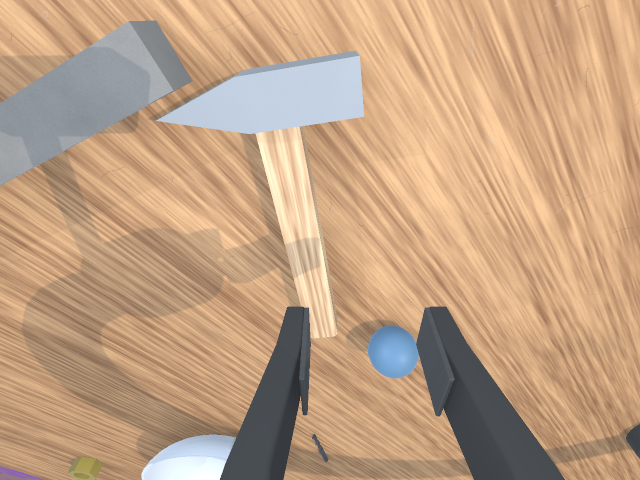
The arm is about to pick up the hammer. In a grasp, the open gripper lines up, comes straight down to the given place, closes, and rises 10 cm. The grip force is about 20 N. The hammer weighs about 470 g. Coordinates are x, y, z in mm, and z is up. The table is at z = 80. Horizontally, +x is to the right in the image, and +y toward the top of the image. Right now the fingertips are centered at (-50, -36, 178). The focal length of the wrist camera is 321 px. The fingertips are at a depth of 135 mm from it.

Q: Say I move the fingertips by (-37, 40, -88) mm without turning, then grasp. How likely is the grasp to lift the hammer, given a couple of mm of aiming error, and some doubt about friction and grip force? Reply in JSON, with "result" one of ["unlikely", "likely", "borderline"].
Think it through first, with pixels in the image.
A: Open fingertips: (250, 158) and (330, 157)
Their height above the table: 10 mm
Way in: clear.
The fingers overlap it by 9 mm from their tips.
Width at the pads: 26 mm
Once gripped, the pads press on it head-on.
Weight: about 470 g
Center of mass: (282, 115), 24 mm horizontally from the middle of where it's gripped
The pads can hold that.
Answer: {"result": "likely"}

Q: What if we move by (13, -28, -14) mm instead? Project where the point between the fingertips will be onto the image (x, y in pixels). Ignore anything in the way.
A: (384, 341)

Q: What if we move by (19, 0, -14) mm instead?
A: (402, 301)

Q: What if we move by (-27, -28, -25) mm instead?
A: (304, 323)

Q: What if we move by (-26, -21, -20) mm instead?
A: (307, 321)

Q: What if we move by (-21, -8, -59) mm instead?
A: (317, 256)

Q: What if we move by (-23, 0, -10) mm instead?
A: (310, 308)
